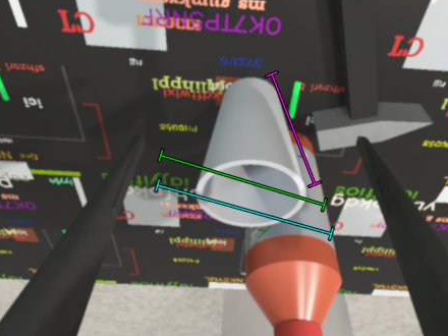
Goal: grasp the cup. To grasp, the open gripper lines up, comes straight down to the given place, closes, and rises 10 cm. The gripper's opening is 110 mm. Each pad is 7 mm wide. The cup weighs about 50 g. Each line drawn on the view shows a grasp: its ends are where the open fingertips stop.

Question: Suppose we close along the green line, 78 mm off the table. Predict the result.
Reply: It's held firmly, and lifts cleanly.
